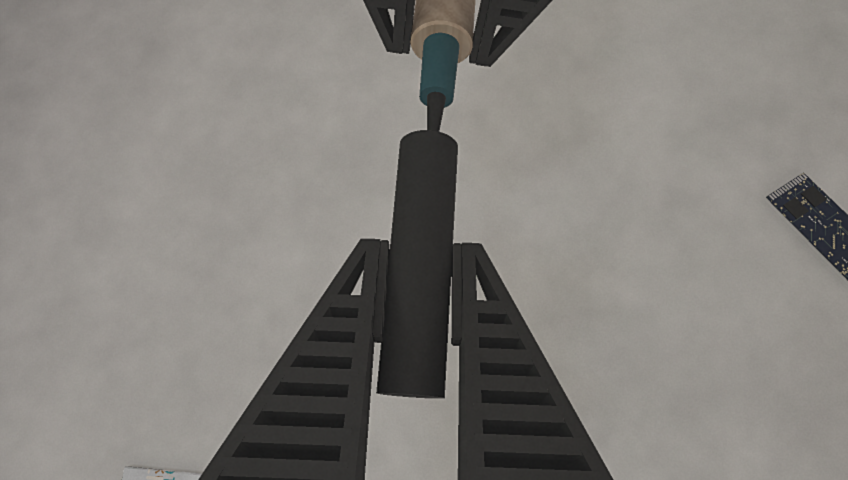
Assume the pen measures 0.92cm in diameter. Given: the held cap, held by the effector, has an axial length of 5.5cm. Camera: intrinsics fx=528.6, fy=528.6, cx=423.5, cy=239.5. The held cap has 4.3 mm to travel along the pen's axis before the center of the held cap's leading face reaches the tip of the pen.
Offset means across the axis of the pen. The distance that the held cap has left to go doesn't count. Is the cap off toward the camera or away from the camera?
toward the camera

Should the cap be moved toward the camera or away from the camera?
away from the camera

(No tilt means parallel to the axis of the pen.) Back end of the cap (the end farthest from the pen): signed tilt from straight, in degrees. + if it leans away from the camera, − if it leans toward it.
4.0°

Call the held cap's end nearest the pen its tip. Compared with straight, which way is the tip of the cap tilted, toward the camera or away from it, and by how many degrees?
Toward the camera, 4.0°

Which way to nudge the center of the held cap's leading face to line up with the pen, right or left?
right

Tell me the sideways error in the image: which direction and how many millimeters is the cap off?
Left, 1 mm
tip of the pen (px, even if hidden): (432, 135)
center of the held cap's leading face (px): (428, 144)
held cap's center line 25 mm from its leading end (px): (421, 249)
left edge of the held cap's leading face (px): (399, 142)
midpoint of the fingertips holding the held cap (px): (420, 245)
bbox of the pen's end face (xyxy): [426, 131, 438, 138]
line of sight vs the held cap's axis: 60.6°
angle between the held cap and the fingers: 12.1°
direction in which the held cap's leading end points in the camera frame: [0.07, -0.94, 0.33]
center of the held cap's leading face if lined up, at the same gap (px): (431, 150)
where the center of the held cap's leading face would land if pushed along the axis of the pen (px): (430, 128)
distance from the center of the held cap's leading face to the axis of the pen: 3 mm
